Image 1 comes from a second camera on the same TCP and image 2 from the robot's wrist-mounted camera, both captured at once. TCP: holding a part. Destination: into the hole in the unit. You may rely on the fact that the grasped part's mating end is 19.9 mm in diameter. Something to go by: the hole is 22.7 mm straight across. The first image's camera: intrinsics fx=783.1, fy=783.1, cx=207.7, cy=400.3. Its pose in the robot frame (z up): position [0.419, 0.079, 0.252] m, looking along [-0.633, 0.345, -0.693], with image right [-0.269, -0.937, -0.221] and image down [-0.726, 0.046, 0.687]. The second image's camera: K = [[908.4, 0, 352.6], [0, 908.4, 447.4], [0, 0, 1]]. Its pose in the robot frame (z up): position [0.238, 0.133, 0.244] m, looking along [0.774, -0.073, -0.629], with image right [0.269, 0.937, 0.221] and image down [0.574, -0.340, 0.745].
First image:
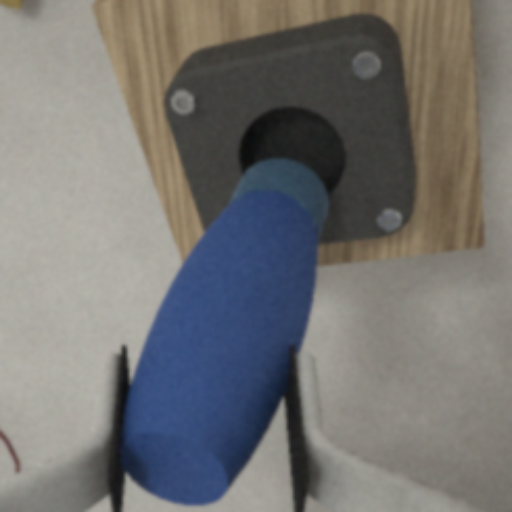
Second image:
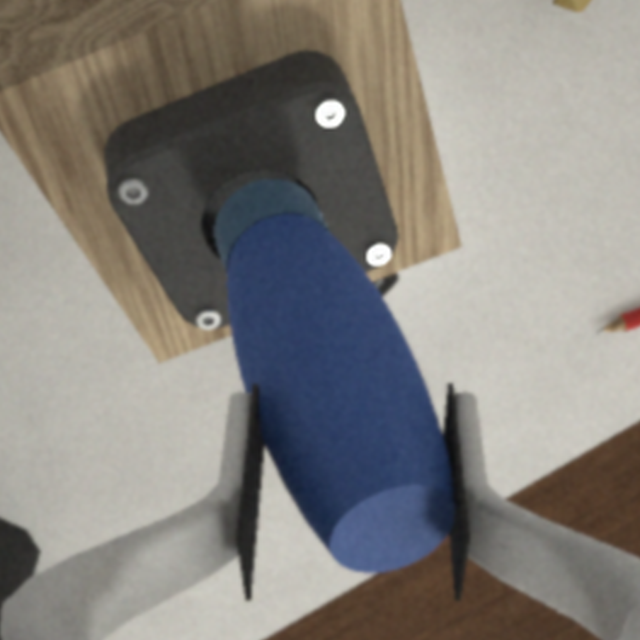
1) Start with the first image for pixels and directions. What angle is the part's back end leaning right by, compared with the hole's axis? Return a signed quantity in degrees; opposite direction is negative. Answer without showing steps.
-3.0
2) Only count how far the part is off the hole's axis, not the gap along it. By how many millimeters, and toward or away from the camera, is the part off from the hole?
4.9 mm away from the camera.
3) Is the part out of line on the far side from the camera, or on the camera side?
On the far side from the camera, 4.9 mm.
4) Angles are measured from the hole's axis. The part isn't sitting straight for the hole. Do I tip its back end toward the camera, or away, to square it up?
Toward
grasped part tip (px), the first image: (283, 199)
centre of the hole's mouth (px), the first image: (291, 159)
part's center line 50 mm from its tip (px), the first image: (218, 359)
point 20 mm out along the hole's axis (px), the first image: (276, 207)
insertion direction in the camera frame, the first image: [0.22, -0.69, 0.69]
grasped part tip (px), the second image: (267, 225)
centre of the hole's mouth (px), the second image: (261, 222)
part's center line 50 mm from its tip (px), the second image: (341, 405)
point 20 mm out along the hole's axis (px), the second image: (278, 287)
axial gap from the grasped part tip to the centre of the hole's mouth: 8.0 mm
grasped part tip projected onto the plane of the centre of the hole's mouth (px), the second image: (260, 200)
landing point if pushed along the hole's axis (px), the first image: (288, 180)
